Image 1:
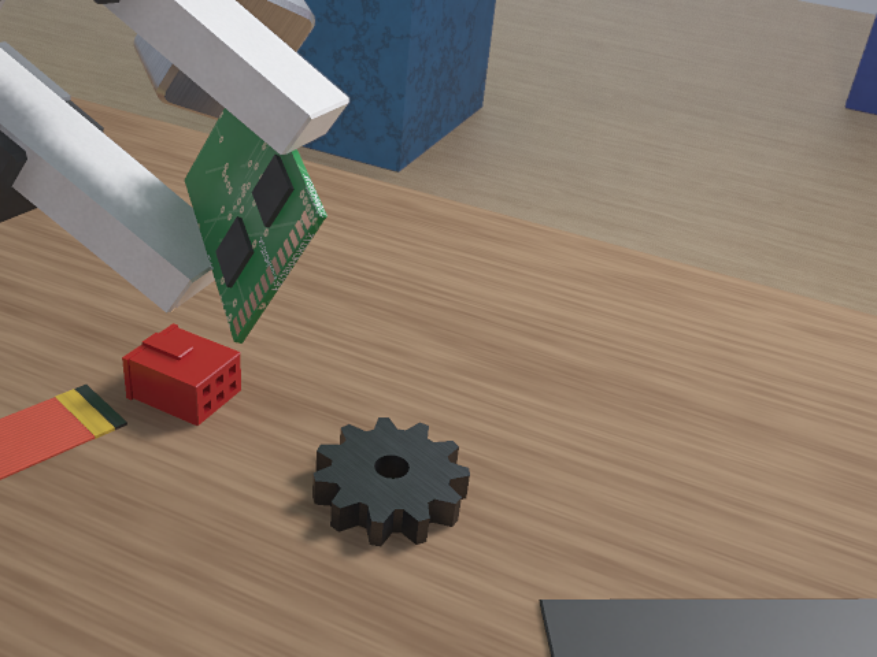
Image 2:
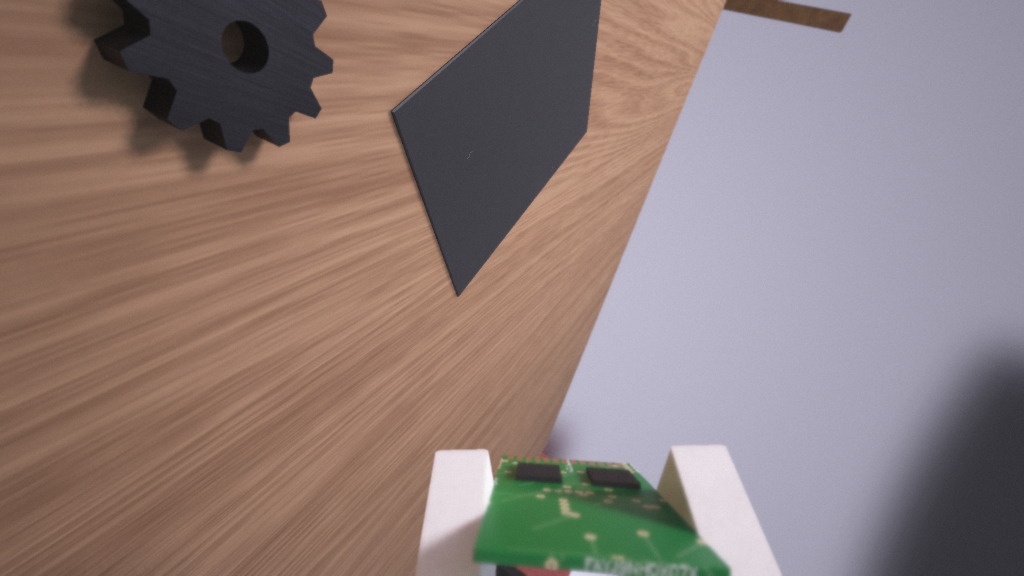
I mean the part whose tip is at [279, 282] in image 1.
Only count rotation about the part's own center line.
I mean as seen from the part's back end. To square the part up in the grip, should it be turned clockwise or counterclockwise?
counterclockwise

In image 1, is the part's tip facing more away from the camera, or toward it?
toward

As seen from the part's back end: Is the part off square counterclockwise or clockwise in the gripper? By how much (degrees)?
clockwise, 4.7°

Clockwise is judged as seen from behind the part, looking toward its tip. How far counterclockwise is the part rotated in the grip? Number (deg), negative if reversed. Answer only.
-4.7
